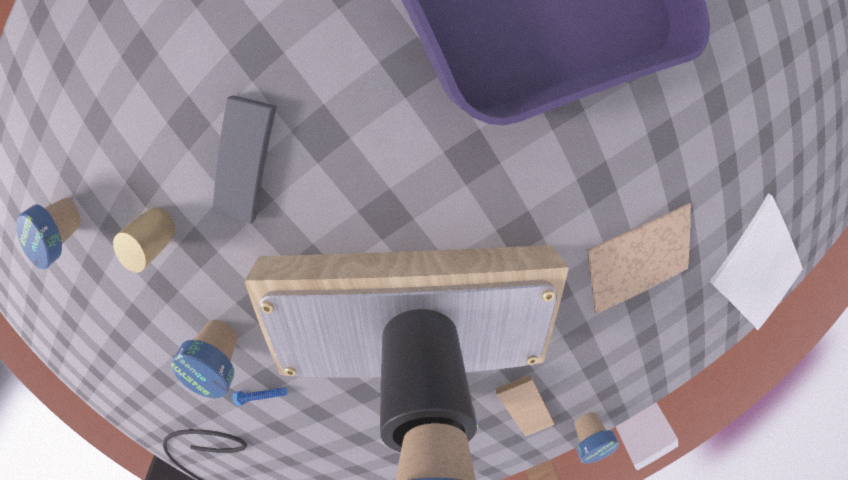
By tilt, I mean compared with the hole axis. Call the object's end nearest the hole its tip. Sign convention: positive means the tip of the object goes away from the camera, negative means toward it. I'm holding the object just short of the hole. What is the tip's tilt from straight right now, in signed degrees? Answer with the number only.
7
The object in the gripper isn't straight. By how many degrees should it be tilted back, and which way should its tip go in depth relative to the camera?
7°, tip toward the camera
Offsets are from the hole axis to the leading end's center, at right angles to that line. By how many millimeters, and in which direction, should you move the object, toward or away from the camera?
2.8 mm away from the camera
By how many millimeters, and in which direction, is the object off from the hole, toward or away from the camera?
2.8 mm toward the camera
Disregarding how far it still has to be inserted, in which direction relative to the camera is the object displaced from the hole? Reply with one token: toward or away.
toward
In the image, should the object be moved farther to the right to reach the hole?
No
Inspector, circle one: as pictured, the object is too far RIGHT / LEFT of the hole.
Right
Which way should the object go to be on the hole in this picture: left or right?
left
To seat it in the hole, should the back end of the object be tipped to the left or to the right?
right
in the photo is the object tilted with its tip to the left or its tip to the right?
right
